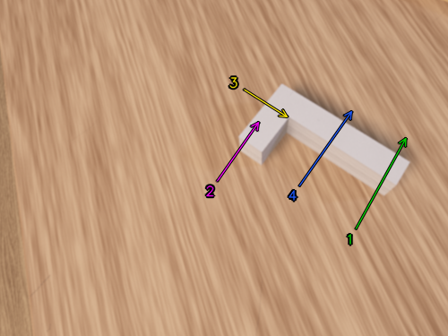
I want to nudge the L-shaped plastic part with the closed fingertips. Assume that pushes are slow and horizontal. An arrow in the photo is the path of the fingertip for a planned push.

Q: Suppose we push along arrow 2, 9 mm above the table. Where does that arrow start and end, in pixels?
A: From [217, 180] to [258, 122]

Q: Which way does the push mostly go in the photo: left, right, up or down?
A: up

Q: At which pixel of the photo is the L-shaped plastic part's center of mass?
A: [315, 137]

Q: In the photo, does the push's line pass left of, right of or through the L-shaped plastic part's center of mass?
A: Left of it

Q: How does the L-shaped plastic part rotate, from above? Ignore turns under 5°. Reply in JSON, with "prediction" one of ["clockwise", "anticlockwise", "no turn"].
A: {"prediction": "clockwise"}
